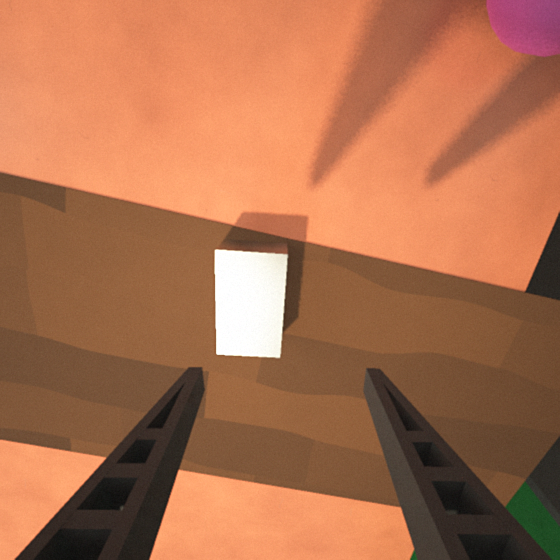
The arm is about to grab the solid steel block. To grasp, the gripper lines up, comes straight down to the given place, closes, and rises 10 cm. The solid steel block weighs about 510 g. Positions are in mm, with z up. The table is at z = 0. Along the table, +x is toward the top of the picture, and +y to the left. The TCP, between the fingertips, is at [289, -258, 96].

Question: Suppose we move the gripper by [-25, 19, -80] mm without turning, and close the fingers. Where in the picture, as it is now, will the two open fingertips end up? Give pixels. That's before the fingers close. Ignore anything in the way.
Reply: [209, 325] and [298, 325]

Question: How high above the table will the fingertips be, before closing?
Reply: 15 mm

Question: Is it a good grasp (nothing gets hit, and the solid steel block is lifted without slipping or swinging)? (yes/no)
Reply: yes
